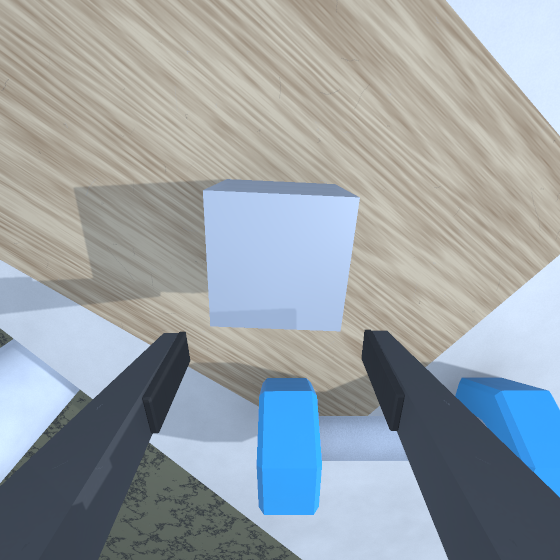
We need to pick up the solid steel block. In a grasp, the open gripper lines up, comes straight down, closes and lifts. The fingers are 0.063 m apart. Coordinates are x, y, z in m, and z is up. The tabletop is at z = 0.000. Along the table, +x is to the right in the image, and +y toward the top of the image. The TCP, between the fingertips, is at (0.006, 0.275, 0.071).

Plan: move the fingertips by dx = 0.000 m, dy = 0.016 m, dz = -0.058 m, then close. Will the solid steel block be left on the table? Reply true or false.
false

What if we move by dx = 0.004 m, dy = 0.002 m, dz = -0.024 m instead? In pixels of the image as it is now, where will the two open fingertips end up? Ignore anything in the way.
(212, 310) and (357, 308)

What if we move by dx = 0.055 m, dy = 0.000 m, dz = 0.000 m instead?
(340, 346) and (514, 343)

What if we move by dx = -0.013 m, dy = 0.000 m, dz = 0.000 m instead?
(153, 346) and (327, 343)

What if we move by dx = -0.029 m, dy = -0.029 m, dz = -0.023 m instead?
(147, 368) and (281, 366)
